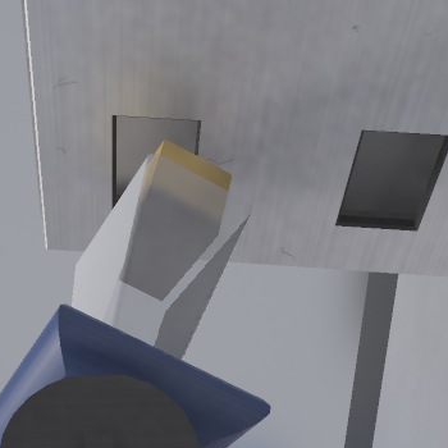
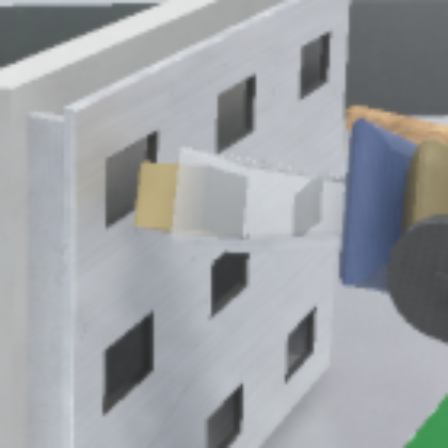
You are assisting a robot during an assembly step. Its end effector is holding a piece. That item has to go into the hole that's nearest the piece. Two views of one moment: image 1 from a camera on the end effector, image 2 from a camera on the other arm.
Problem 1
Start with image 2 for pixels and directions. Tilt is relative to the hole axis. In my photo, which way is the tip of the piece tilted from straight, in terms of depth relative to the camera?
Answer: Away from the camera
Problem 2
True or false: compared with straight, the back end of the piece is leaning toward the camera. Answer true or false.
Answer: true
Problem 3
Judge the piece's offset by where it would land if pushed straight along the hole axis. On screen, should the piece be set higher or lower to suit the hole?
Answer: higher
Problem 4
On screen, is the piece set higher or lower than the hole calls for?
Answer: lower
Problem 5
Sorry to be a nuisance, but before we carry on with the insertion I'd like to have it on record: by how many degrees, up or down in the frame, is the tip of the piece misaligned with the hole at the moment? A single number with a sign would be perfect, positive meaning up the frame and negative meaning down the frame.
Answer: -7.1°
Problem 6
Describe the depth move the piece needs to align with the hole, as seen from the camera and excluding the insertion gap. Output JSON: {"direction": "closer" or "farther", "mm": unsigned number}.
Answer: {"direction": "closer", "mm": 1.7}
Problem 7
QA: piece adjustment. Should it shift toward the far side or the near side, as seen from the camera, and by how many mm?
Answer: Near side, 1.7 mm
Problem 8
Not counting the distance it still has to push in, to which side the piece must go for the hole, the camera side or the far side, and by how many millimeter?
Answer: To the camera side, 1.7 mm.
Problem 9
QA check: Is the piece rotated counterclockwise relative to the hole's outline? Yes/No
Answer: No
